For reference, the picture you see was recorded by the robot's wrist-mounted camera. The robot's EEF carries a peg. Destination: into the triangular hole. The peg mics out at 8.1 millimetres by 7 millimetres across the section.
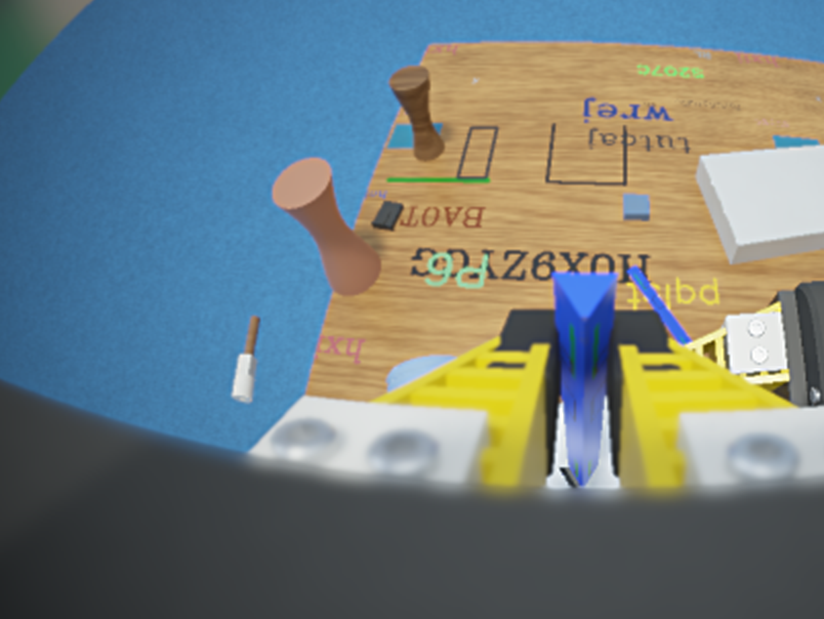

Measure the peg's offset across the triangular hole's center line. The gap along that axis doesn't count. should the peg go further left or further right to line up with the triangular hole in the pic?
further left
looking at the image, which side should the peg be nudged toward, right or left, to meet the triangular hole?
left
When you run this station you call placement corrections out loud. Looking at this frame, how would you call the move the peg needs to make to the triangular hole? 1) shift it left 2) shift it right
1
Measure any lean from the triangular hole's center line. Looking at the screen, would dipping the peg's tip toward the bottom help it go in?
No
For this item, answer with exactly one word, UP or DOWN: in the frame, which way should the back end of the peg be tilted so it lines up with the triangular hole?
DOWN
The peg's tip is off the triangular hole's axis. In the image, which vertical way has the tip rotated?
Down
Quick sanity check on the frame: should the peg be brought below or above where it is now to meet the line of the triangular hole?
Below
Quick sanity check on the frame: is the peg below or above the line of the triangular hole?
Above
